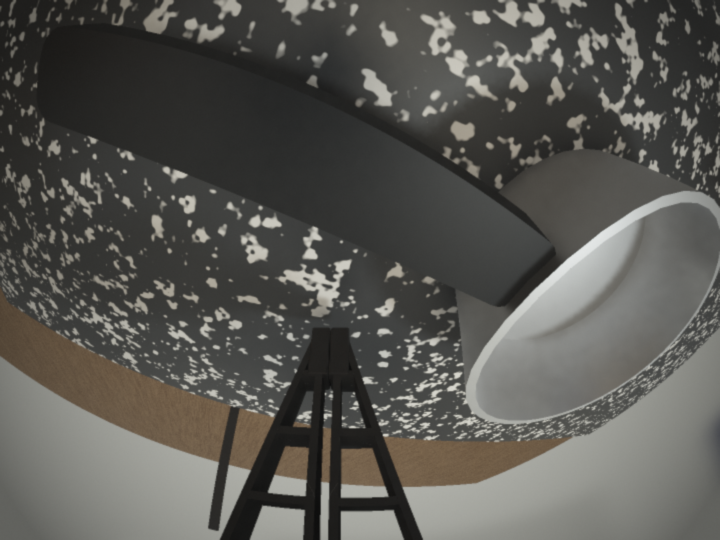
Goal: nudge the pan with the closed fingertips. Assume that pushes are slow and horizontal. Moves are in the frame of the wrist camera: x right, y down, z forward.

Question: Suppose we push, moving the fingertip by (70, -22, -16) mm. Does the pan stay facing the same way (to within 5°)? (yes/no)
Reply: yes
